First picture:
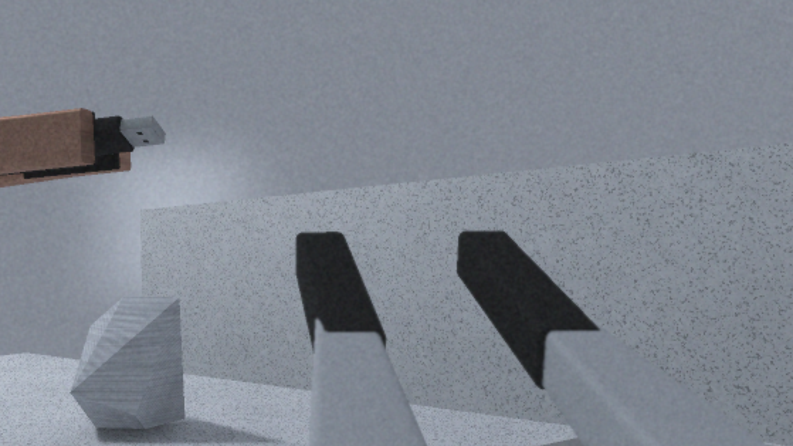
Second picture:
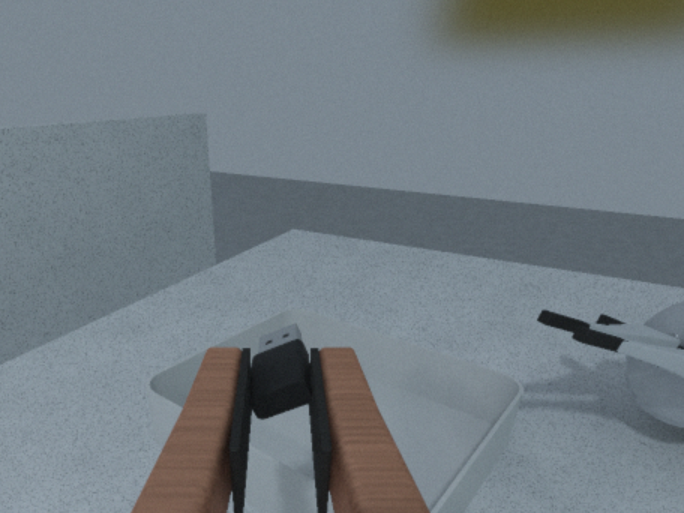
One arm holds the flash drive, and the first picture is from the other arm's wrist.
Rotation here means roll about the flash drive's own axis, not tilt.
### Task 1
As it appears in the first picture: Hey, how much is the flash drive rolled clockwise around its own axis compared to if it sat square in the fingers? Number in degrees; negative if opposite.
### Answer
24
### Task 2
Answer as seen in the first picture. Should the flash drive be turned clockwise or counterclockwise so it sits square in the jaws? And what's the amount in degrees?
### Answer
Counterclockwise, 24°
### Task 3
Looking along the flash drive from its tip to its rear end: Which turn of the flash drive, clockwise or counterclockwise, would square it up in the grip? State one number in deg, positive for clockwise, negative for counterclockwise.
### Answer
-24
